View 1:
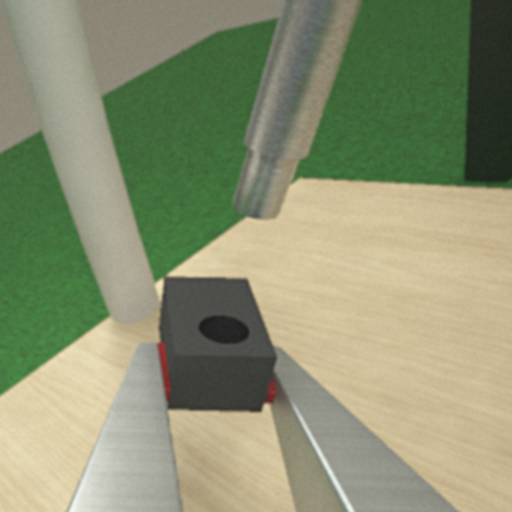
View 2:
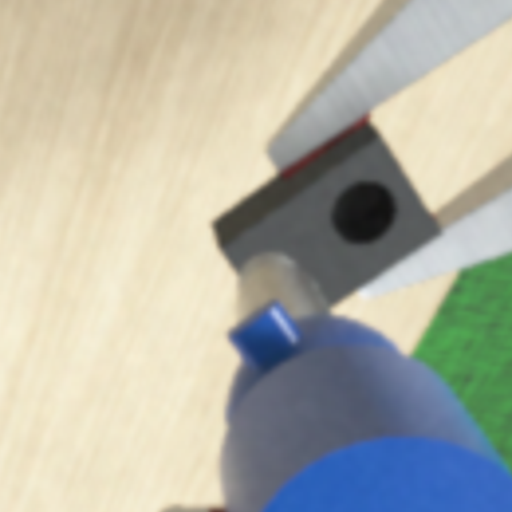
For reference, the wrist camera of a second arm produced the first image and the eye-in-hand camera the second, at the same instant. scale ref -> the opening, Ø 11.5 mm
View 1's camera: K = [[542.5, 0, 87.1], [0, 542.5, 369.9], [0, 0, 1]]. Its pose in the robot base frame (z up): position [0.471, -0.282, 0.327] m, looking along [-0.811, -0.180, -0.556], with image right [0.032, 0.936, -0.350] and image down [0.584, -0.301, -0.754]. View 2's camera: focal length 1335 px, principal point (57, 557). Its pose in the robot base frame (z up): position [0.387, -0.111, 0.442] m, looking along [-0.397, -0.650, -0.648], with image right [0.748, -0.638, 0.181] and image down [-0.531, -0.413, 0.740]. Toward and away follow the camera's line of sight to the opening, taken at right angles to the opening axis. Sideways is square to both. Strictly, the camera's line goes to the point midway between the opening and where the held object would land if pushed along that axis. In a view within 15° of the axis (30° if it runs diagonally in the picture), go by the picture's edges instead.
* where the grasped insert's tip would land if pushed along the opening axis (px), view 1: (239, 287)
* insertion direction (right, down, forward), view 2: [0.00, -0.51, 0.86]
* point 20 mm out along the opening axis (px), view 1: (239, 248)
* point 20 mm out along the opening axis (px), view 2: (387, 249)
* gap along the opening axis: 0.021 m
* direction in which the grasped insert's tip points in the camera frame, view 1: [-0.10, 0.75, 0.66]
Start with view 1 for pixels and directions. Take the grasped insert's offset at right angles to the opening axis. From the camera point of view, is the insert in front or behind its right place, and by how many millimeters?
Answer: Behind, 20 mm
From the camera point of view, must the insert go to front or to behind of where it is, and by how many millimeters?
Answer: To front, 20 mm
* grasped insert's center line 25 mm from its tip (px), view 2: (286, 326)
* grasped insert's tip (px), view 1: (255, 209)
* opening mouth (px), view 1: (223, 329)
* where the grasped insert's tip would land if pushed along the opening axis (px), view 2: (253, 246)
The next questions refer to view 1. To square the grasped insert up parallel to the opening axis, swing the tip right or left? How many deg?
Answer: right, 6 degrees
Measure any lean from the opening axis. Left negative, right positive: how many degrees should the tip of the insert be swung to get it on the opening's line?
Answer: 6°
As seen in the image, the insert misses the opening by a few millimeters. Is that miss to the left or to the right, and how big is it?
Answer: To the right, 2 mm
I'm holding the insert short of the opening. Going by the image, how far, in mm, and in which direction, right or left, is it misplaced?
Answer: 2 mm, right
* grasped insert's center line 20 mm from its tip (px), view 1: (285, 117)
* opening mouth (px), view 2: (364, 213)
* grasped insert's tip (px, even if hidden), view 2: (269, 285)
